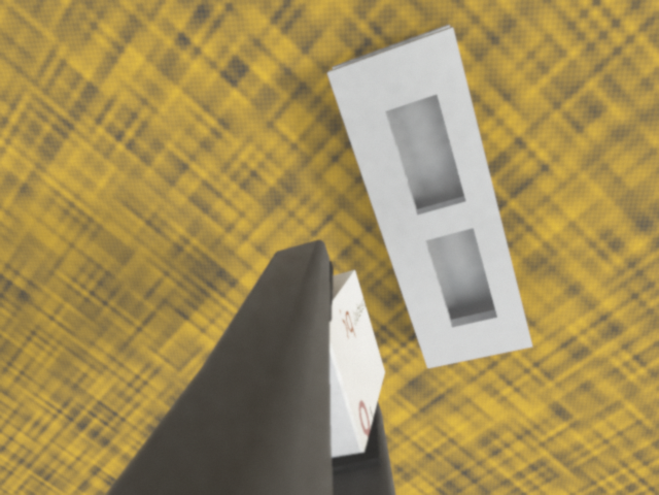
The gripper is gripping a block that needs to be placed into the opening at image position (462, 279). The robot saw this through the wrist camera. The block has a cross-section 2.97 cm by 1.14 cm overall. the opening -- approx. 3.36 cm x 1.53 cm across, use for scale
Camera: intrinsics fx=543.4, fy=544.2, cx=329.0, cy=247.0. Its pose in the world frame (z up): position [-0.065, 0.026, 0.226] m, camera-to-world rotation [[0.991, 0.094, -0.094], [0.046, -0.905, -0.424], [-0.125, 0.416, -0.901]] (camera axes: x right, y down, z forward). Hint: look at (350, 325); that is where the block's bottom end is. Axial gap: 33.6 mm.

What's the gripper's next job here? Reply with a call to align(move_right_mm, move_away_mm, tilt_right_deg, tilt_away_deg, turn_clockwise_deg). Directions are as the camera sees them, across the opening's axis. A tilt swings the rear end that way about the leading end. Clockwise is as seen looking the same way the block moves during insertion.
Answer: align(33.2, 4.1, 4, 14, -1)
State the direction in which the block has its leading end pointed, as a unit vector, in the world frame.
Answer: [0.09, -0.24, -0.97]
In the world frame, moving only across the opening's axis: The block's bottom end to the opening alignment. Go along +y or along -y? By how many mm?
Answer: 0.1 mm +y
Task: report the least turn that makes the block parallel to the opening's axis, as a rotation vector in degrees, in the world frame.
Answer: [14, 5, 0]
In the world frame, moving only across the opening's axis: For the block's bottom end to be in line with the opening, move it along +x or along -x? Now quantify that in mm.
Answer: 33.5 mm +x
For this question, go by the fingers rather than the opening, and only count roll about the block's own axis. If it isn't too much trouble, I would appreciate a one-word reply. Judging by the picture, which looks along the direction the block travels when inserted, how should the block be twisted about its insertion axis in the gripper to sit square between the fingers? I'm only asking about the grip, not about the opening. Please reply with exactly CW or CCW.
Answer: CW
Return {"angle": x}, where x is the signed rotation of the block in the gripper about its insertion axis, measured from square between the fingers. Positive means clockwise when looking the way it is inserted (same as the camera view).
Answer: {"angle": -2}
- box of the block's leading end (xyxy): [318, 271, 382, 376]
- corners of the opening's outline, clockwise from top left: (425, 240), (473, 227), (497, 317), (452, 327)
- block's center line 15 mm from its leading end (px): (340, 344)
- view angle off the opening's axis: 28 deg
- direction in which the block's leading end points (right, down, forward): [0.20, -0.18, 0.96]
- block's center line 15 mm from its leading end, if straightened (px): (345, 358)
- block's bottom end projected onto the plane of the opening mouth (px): (359, 270)
